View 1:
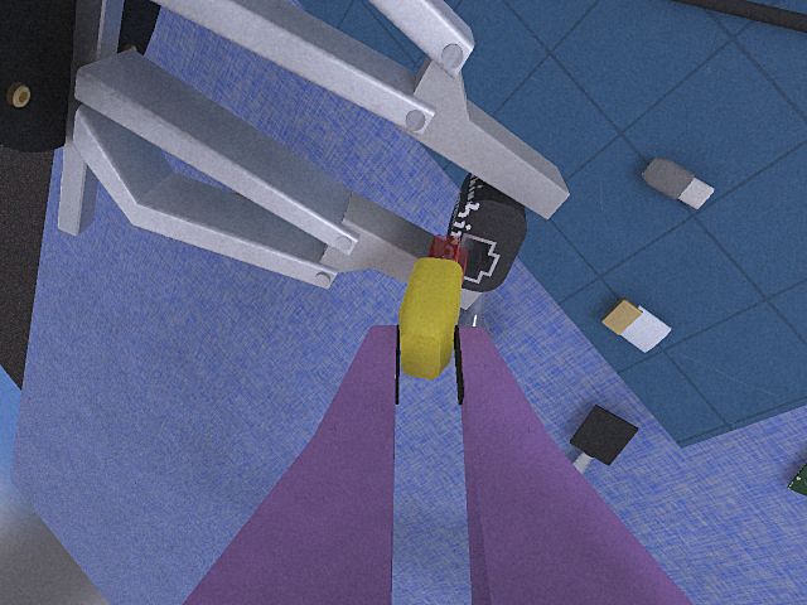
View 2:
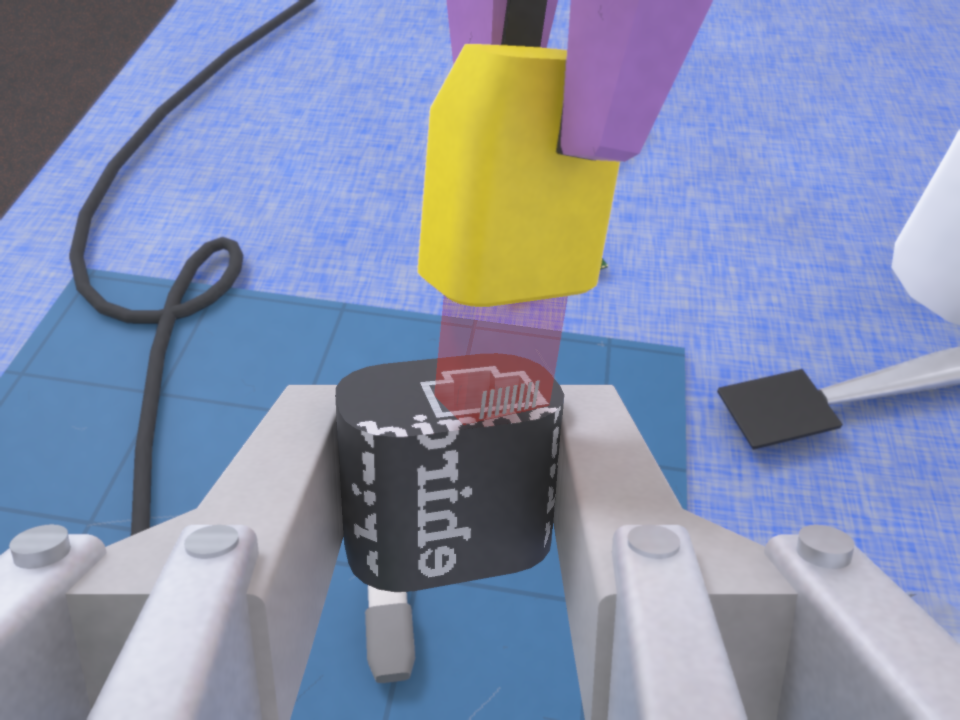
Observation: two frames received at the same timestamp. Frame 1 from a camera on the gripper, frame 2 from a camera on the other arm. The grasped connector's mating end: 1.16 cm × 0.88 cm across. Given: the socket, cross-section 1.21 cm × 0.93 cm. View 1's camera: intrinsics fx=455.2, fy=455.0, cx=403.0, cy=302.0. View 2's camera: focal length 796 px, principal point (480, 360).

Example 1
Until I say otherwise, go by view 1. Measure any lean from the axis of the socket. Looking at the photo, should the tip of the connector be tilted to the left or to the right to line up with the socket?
To the left.
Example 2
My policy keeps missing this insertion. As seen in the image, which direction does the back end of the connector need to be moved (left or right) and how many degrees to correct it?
Right, 2 degrees
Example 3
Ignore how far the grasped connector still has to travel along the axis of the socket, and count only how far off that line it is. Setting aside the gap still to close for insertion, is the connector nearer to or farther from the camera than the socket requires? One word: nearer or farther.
nearer
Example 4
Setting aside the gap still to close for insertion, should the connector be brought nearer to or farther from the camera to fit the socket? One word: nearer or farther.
farther
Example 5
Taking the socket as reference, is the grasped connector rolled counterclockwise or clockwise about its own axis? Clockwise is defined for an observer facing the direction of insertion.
Counterclockwise
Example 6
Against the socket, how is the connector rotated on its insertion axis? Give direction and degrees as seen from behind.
Anticlockwise 14°
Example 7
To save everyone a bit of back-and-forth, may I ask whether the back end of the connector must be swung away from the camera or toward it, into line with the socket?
Toward
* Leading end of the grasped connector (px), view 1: (446, 253)
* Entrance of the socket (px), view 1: (471, 259)
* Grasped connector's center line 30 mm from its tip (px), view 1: (427, 330)
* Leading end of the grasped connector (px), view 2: (491, 402)
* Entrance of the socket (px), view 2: (482, 393)
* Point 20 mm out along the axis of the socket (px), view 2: (488, 239)
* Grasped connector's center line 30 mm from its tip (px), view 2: (526, 138)
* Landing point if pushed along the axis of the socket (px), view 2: (490, 423)
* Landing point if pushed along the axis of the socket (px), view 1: (447, 247)
